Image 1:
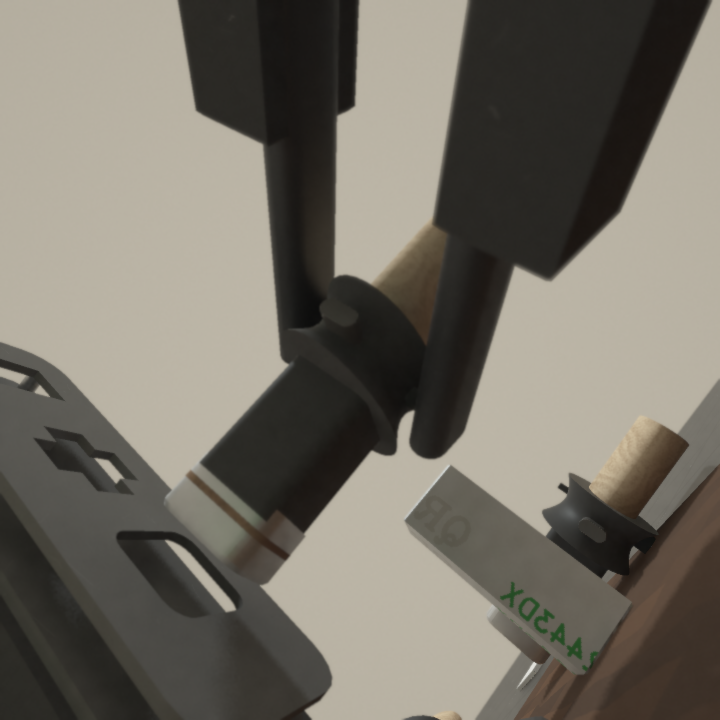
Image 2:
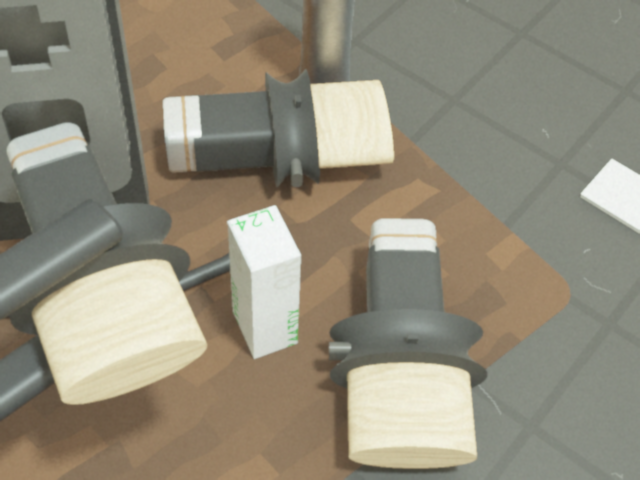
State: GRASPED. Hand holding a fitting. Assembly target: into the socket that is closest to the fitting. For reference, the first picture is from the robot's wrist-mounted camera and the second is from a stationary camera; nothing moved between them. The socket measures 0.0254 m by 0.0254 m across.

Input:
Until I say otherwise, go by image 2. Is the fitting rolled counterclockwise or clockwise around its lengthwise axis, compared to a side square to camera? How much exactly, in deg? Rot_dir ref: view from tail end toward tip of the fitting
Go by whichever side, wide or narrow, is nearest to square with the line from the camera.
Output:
Clockwise, 4 deg

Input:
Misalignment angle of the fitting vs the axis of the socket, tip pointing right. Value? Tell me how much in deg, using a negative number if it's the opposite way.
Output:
-15

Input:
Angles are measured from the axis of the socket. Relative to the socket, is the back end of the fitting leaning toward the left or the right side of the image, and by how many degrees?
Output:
Toward the right side, 15 degrees

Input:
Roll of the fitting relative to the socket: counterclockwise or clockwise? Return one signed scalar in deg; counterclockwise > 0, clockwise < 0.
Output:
+1

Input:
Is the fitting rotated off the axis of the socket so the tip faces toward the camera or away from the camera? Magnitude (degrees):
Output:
Away, 6 deg

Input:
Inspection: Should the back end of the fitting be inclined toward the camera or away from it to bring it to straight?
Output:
The back end should be inclined 6° away from the camera.

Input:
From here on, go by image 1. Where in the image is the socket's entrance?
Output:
(182, 570)

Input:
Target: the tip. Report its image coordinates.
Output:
(214, 545)

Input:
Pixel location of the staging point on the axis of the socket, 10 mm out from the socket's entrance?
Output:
(210, 531)

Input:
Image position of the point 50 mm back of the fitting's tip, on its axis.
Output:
(363, 372)

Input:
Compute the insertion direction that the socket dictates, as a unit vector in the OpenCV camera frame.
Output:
[-0.60, 0.80, -0.03]

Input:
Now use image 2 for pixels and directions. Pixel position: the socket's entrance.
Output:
(47, 127)

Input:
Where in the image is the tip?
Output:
(47, 154)

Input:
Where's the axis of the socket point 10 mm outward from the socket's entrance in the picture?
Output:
(47, 151)

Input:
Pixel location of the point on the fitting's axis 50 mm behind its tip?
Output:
(94, 270)

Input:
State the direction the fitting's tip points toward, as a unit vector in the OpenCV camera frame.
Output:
[-0.42, -0.72, 0.55]

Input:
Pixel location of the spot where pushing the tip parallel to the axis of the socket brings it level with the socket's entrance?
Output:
(47, 133)

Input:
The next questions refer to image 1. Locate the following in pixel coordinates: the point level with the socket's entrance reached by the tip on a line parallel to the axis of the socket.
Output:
(189, 579)

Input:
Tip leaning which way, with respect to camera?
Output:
Toward the camera.

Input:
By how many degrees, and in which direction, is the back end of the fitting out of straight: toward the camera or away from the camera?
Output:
15°, away from the camera
